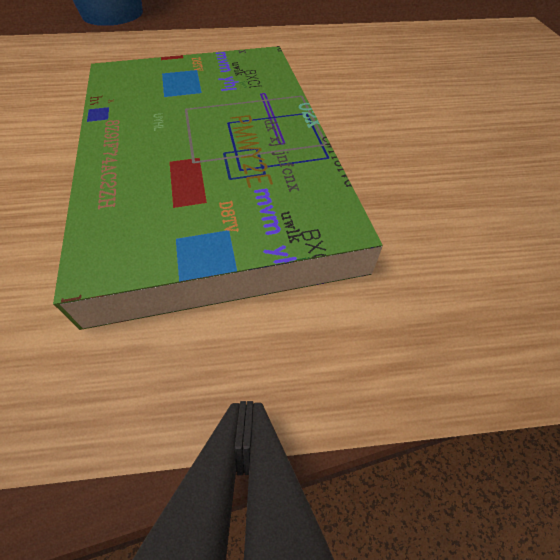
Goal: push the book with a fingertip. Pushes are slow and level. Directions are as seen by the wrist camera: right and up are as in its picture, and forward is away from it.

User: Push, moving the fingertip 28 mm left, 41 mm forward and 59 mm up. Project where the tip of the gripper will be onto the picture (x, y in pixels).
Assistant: [196, 259]

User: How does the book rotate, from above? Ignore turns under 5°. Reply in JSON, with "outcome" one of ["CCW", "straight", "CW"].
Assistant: {"outcome": "straight"}
